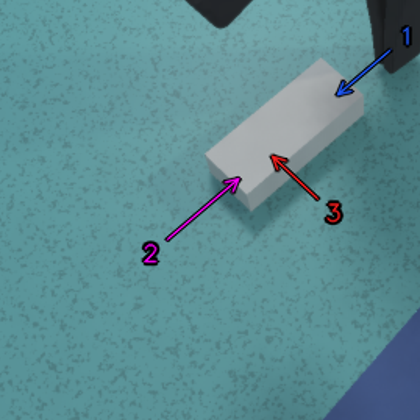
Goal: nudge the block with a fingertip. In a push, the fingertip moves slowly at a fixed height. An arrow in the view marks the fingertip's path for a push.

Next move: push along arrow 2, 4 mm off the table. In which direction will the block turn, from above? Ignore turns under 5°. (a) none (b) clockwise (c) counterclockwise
a
